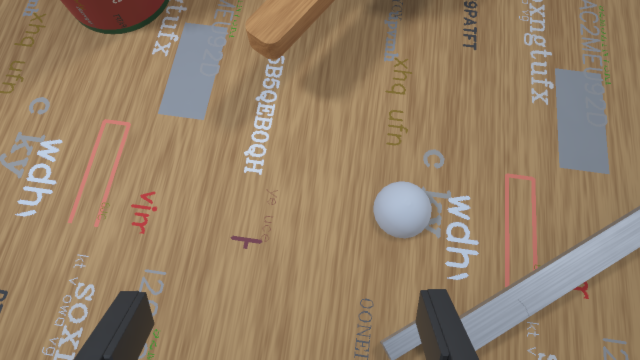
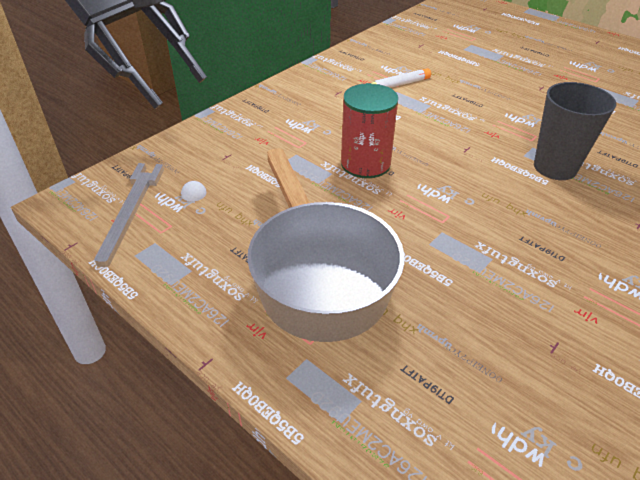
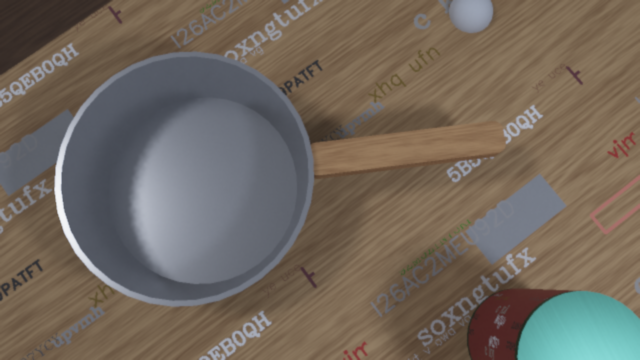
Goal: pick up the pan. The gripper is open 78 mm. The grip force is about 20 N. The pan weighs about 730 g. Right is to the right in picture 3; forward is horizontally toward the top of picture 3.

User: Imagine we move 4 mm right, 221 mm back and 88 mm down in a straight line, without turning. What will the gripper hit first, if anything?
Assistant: Nothing
